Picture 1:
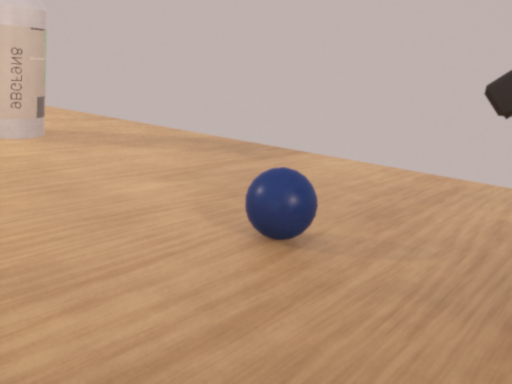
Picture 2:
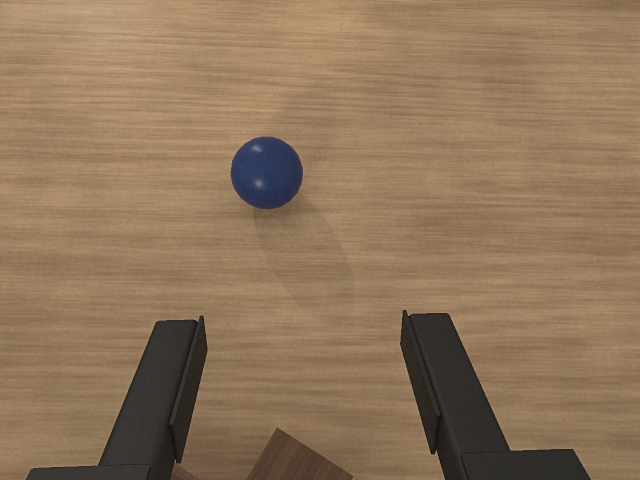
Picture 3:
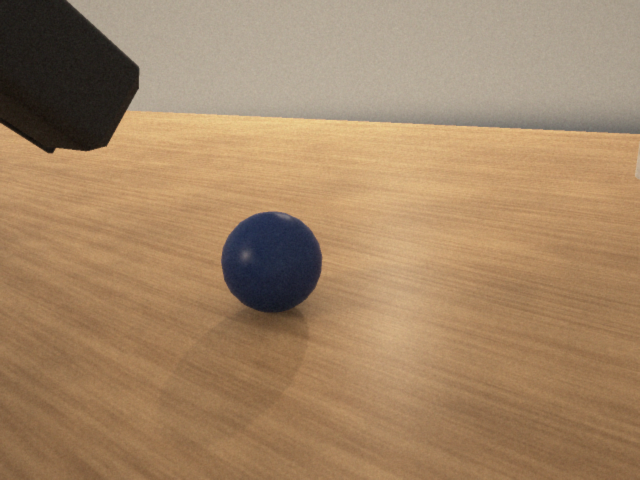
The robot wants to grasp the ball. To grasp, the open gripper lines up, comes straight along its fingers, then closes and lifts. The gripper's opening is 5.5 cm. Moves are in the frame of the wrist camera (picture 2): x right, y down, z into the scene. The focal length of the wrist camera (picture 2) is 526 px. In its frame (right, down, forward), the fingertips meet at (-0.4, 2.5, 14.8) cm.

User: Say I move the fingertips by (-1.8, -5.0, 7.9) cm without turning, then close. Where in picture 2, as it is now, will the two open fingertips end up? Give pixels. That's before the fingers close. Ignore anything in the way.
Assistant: (204, 185) and (331, 182)

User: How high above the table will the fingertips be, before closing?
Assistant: 1.4 cm

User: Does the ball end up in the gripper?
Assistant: Yes.
